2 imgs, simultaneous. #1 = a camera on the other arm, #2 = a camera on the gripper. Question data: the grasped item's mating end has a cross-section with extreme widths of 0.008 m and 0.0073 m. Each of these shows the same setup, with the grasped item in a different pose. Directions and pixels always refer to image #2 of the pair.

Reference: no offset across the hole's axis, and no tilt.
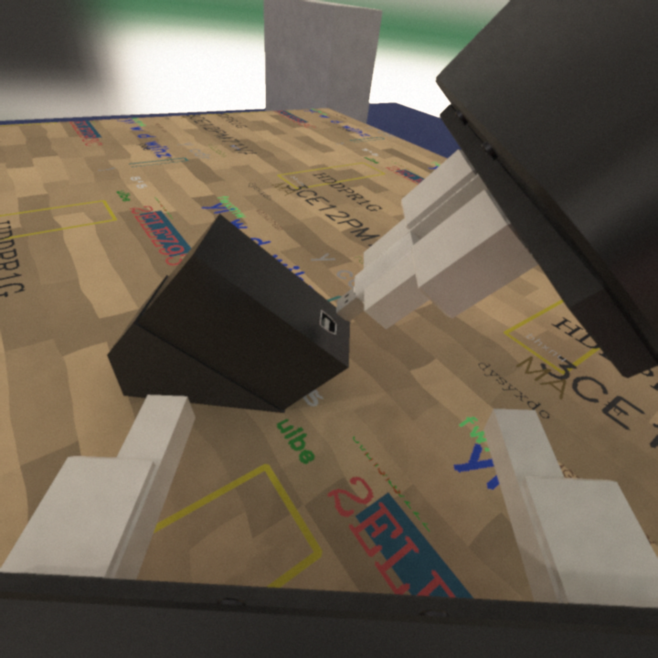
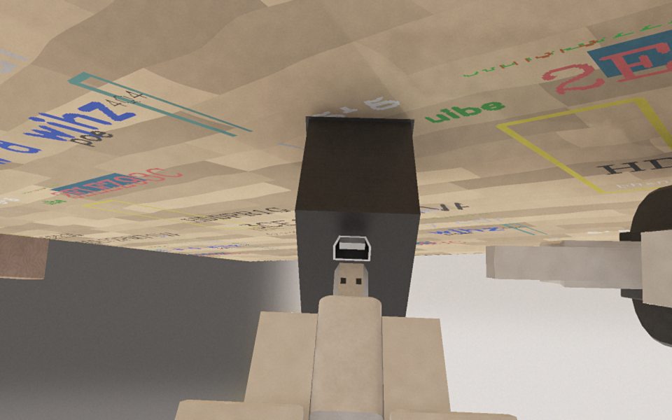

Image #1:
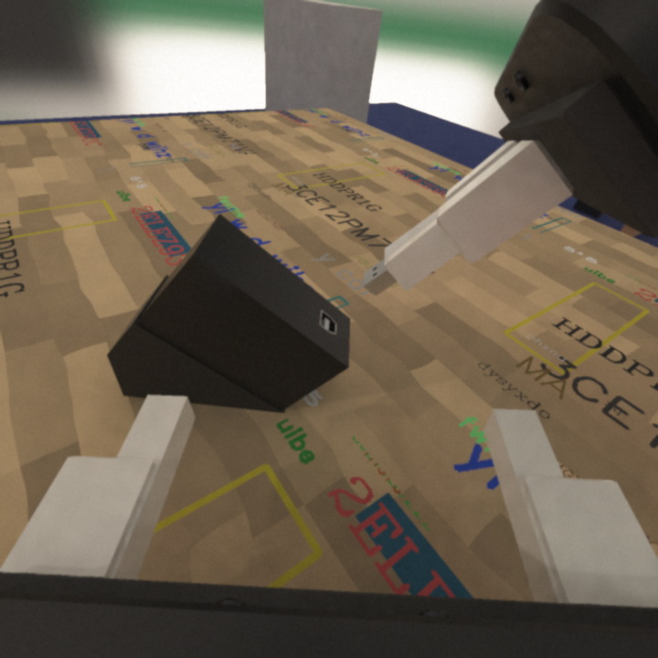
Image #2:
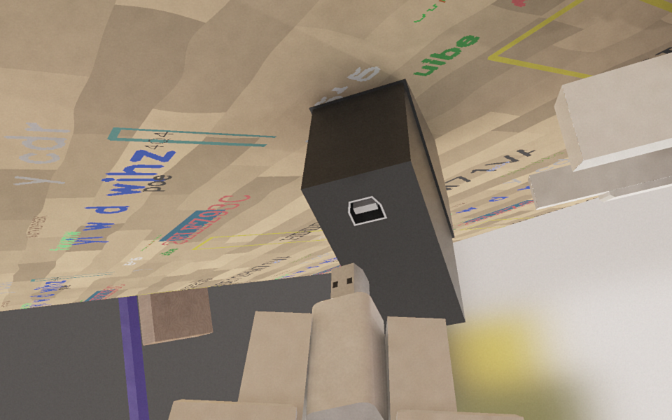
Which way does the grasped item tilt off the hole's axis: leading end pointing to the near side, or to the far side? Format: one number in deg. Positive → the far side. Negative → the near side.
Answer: +3
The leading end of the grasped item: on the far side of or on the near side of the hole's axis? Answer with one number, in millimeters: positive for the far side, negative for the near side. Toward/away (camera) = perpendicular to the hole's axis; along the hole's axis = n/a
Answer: +1.3
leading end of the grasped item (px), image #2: (348, 275)
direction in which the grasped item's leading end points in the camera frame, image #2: [0.01, -0.63, 0.78]

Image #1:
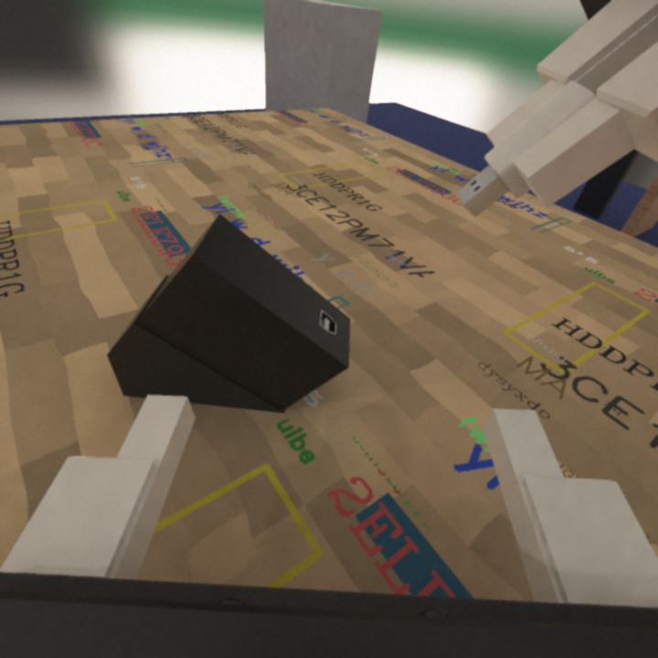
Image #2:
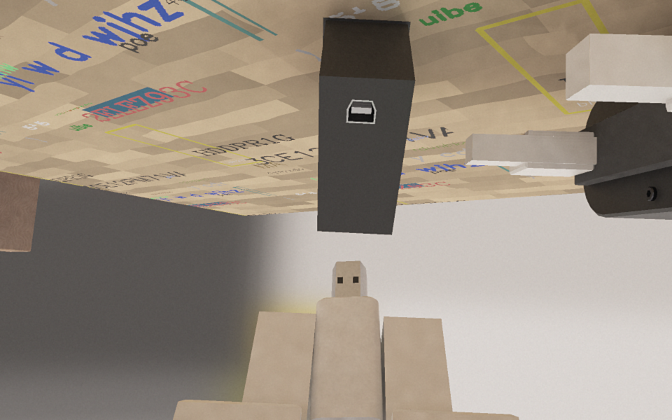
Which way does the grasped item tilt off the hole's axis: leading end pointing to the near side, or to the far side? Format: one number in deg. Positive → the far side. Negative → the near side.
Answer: -2
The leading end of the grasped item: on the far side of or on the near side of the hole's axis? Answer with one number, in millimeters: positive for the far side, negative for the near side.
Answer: +1.9
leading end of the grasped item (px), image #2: (349, 270)
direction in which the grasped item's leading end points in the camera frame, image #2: [0.03, -0.71, 0.70]

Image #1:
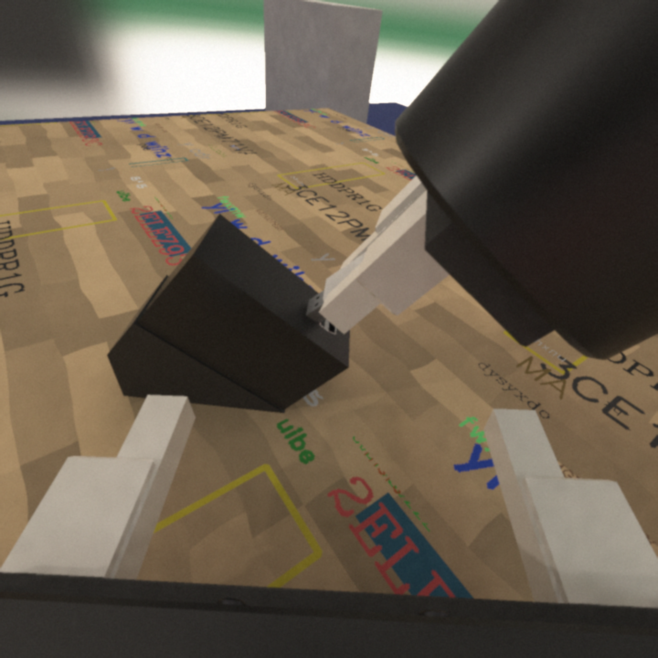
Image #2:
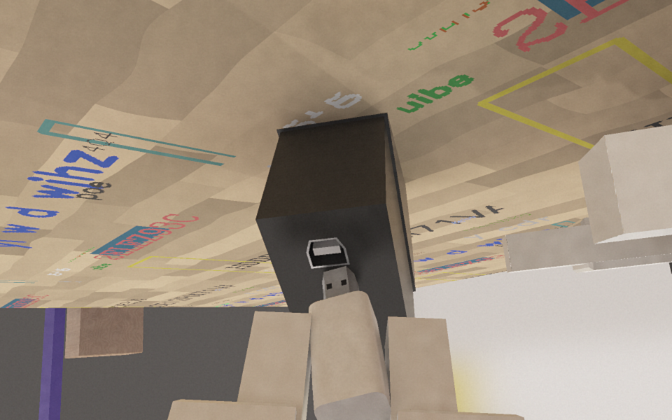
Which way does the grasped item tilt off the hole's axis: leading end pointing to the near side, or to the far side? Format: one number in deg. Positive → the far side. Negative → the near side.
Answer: +4
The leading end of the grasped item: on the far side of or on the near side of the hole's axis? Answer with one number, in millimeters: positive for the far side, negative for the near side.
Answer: +7.6
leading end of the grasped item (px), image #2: (338, 279)
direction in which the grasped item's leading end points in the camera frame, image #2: [-0.08, -0.56, 0.83]

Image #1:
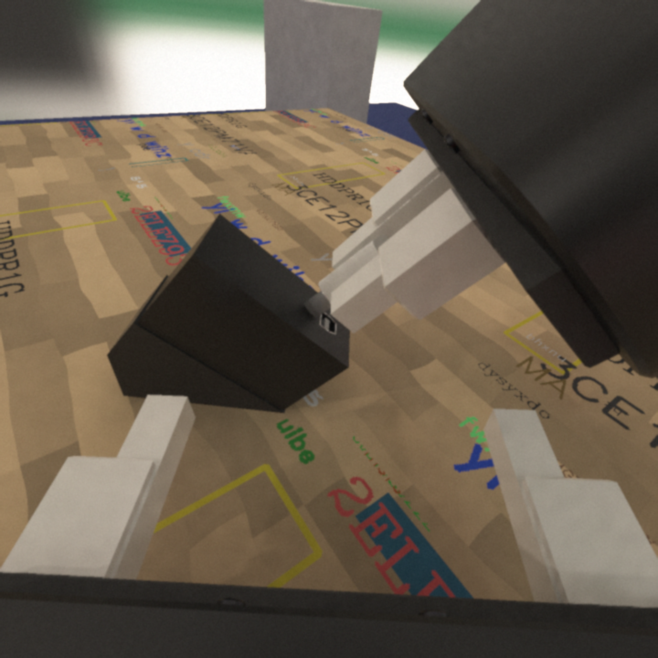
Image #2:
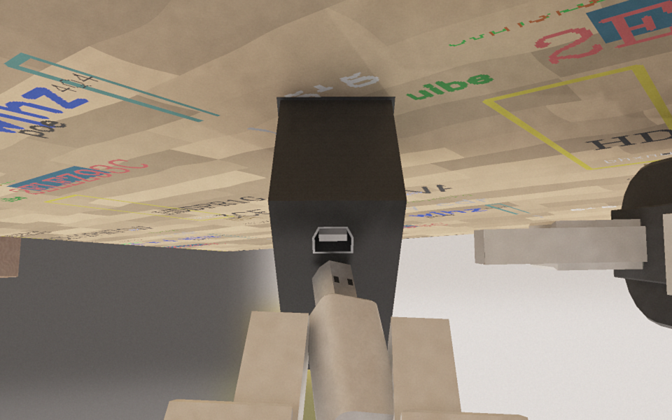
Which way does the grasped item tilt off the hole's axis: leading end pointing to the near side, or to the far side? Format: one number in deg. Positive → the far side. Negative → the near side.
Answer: 0
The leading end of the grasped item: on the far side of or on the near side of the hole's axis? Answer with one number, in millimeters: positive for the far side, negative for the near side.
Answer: +9.3
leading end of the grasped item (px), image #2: (333, 271)
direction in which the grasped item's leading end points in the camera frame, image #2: [-0.14, -0.69, 0.71]
